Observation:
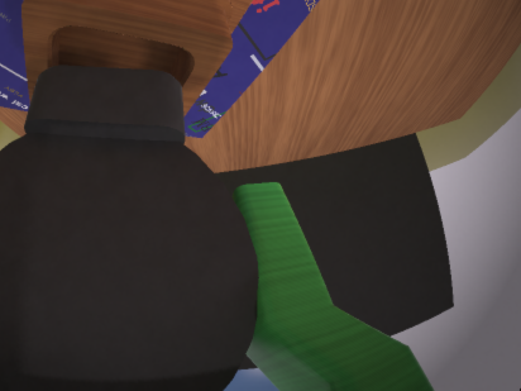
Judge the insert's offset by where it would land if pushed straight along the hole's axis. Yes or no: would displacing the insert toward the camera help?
Yes
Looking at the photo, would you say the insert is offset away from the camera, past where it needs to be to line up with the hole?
Yes
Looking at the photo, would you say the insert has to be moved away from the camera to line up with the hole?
No
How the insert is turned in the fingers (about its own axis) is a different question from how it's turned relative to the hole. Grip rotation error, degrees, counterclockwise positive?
-5°
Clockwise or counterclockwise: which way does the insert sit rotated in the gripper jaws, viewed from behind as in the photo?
Clockwise
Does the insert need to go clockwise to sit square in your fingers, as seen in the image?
No
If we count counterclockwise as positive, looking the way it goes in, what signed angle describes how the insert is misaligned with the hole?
11°
